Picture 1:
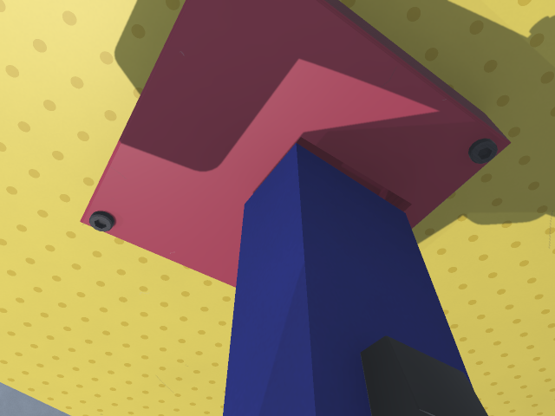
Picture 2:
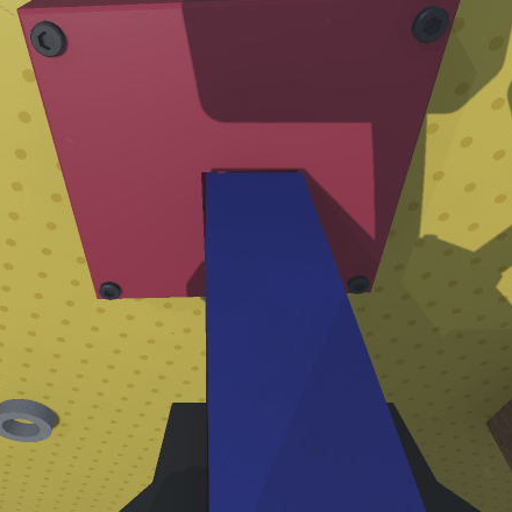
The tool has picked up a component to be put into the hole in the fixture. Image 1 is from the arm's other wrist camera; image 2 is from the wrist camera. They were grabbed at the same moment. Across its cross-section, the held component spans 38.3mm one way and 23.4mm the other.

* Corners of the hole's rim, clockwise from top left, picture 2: [201, 172], [298, 169], [284, 279], [205, 281]
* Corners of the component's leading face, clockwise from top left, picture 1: [296, 142], [405, 213], [349, 261], [244, 204]
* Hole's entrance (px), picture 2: [247, 231]

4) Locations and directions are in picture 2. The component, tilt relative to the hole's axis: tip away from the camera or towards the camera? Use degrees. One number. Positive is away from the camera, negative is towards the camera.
0.0

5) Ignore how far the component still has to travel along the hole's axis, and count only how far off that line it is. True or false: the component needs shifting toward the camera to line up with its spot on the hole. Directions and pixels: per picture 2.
False

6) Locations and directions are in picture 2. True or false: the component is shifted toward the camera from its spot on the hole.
True

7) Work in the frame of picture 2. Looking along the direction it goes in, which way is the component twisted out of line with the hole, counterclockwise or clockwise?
It's twisted 2.0° clockwise out of line.

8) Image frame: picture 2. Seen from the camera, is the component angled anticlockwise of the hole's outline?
No
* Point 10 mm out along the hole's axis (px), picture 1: [335, 225]
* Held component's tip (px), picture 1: [325, 208]
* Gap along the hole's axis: 5 mm
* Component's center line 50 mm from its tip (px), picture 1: [350, 380]
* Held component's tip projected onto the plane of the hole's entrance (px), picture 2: [247, 223]

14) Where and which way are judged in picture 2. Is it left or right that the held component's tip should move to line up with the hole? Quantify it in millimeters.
0 mm
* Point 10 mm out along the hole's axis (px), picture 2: [250, 254]
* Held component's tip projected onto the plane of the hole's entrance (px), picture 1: [324, 198]
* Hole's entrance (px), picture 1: [331, 202]

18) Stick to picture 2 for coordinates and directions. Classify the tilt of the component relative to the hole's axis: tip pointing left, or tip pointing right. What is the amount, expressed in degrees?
0.0°
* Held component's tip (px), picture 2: [248, 234]
